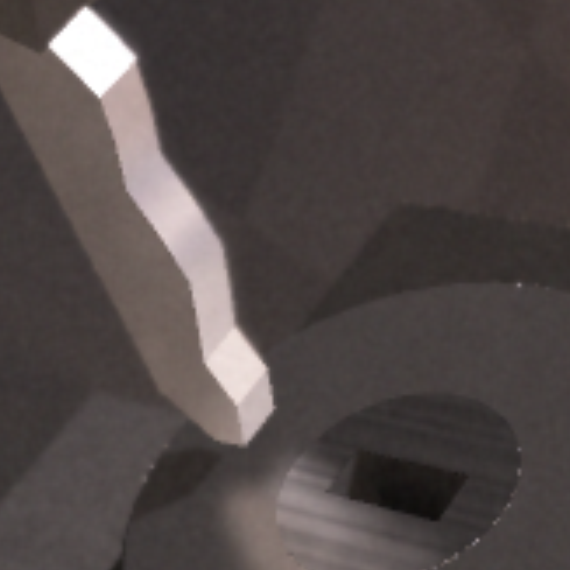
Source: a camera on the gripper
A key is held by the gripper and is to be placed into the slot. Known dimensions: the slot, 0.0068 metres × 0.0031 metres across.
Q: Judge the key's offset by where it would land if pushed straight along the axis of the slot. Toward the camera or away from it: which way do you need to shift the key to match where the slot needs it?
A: Toward
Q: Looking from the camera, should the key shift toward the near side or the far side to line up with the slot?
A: Near side
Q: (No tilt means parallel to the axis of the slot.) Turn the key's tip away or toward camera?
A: away
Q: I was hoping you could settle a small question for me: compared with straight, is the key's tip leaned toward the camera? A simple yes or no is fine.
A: Yes
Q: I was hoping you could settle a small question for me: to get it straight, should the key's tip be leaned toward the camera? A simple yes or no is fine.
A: No
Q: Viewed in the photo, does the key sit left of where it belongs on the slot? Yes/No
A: Yes
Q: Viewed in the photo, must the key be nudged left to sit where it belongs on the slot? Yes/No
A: No
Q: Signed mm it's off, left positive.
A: 5.5 mm
